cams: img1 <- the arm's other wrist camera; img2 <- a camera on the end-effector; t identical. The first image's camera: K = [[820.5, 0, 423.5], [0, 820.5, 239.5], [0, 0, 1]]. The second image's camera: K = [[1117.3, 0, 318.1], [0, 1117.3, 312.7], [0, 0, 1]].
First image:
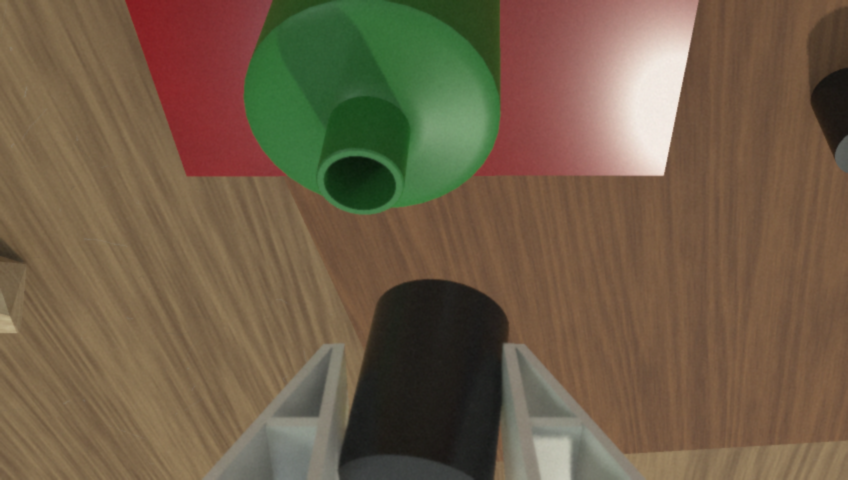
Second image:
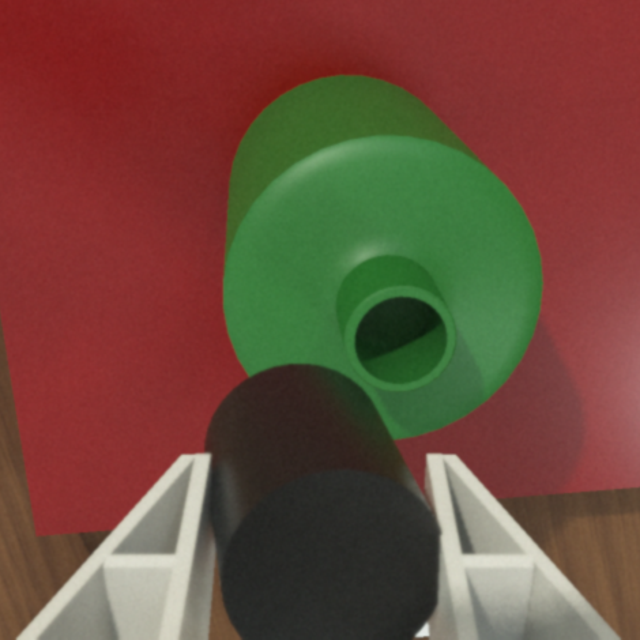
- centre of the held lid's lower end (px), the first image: [441, 321]
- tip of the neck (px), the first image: [359, 183]
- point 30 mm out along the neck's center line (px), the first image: [337, 311]
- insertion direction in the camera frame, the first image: [0.06, -0.72, 0.70]
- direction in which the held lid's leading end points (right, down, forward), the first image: [0.15, -0.73, 0.66]
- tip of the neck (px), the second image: [400, 340]
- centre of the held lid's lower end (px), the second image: [294, 448]
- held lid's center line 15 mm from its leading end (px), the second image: [314, 507]
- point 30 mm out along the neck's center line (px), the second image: [434, 431]
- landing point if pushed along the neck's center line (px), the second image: [285, 349]
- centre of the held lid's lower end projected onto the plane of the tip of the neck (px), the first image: [449, 184]
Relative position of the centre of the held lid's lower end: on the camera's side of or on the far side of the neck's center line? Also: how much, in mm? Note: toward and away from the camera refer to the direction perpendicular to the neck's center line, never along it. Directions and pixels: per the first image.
3 mm to the camera's side
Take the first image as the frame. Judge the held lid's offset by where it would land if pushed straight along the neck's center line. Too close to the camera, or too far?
Too close.
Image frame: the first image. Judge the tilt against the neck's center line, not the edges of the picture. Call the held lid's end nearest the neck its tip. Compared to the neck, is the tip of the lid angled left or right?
Right.
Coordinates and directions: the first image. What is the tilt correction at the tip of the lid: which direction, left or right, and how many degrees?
Left, 4.9°
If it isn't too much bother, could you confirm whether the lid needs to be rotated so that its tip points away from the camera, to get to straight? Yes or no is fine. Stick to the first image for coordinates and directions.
Yes
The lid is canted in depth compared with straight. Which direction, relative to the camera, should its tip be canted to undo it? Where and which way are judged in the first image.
Away from the camera
